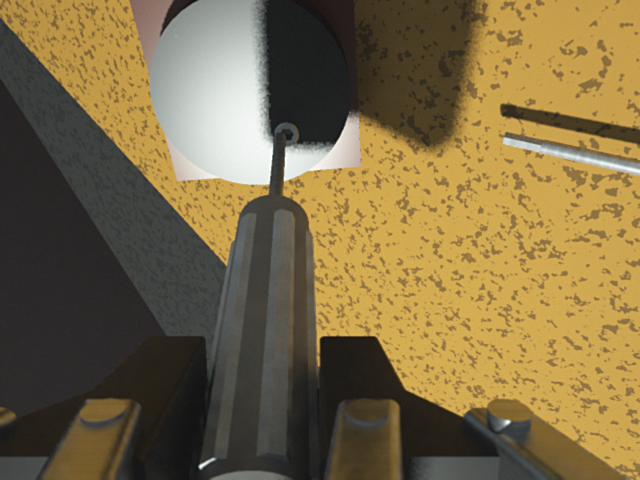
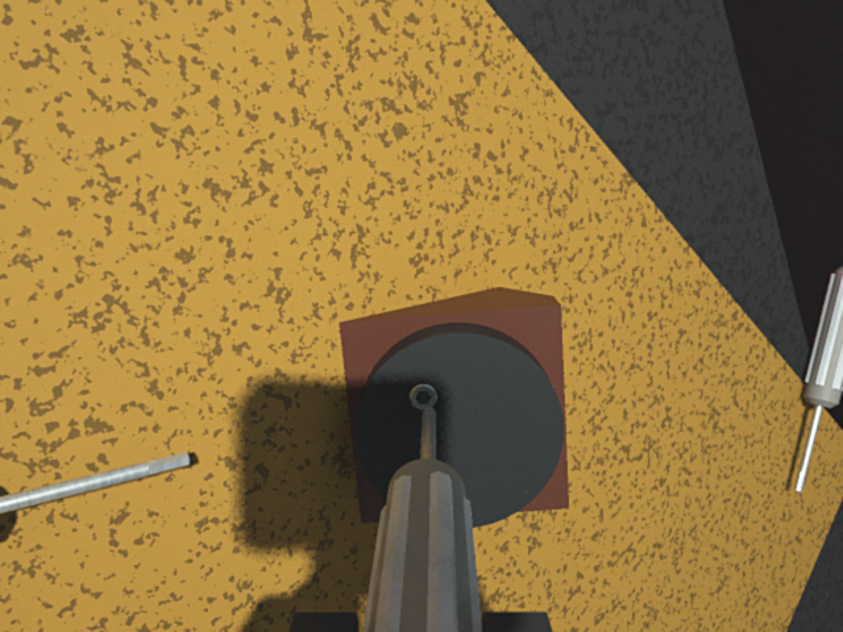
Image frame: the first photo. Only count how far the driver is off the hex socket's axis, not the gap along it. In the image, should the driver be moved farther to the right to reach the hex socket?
Yes

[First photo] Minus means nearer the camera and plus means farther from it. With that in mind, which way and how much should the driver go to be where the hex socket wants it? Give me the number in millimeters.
+1.8 mm

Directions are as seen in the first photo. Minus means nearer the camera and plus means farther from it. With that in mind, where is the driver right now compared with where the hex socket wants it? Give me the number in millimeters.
-1.8 mm

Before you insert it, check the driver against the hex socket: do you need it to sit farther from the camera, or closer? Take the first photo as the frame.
Farther
